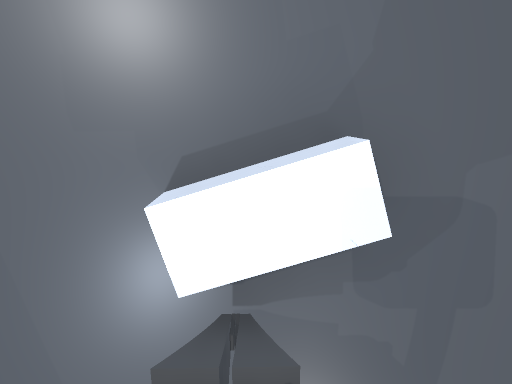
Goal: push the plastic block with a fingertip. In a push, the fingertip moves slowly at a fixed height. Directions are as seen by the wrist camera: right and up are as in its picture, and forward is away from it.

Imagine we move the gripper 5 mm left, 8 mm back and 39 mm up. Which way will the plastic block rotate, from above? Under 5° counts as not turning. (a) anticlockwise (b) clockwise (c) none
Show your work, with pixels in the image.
The push goes from (236, 320) to (223, 239).
In the image, it goes mostly up.
The center of mass is at (267, 212).
The push's line passes left of the center of mass.
Pushing up, left of the center of mass, turns it clockwise.
Answer: b
